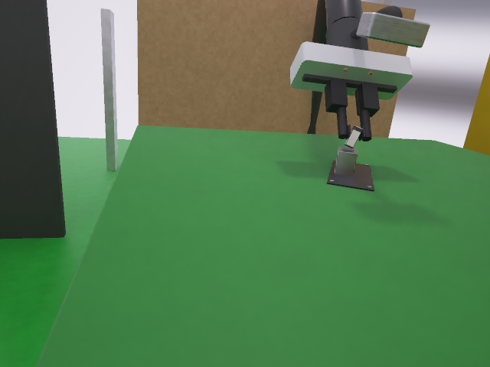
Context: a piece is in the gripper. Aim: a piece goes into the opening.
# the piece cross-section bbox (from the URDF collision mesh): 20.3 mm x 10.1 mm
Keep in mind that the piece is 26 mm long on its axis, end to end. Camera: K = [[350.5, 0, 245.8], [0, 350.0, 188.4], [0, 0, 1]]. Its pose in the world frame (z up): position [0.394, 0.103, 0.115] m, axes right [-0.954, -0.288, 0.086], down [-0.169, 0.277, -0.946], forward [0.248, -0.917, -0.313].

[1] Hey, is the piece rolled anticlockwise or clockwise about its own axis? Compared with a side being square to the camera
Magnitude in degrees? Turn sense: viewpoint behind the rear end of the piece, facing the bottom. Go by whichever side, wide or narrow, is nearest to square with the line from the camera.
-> Can't tell exactly from this view: somewhere between 6.0° clockwise and 23.0° anticlockwise. A closer look or another angle would help.

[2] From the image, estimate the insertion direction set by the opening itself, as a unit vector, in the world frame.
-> [0.00, 0.00, -1.00]

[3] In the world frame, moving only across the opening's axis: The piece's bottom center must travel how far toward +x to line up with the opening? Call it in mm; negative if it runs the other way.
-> 0

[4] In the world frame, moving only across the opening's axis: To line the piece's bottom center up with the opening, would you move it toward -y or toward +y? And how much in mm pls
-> Can't tell exactly from this view: somewhere between 11 mm -y and 19 mm +y. I'd look again from closer, or from another side.

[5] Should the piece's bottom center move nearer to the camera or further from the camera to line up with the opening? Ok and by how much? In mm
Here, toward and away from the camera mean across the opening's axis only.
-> Can't tell exactly from this view: somewhere between 4 mm nearer and 27 mm further. A closer look or another angle would help.

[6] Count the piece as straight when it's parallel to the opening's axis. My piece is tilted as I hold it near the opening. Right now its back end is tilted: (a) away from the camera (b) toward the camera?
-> a

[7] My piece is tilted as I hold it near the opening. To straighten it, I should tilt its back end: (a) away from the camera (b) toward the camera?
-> b

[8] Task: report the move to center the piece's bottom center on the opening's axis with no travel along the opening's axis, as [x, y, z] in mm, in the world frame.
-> [-0.1, -6.8, 0.0]

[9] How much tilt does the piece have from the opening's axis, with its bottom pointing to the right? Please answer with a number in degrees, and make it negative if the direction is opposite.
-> -16.2

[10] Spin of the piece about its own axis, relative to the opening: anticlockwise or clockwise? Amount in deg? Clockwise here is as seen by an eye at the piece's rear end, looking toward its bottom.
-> Hard to tell from this view: probably between 18.0° clockwise and 11.0° anticlockwise. A closer look or another angle would help.

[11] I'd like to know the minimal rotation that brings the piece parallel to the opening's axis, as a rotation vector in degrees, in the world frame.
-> [-11, 16, 0]

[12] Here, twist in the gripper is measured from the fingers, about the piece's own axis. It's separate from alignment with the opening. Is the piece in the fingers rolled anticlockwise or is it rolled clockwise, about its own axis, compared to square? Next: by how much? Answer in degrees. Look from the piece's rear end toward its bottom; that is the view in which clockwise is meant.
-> Can't tell exactly from this view: probably between 39.0° clockwise and 10.0° clockwise. I'd look again from closer, or from another side.
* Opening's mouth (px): (347, 149)
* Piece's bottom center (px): (348, 146)
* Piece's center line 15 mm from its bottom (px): (353, 135)
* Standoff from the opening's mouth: 5 mm
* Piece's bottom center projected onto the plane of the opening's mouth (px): (347, 150)
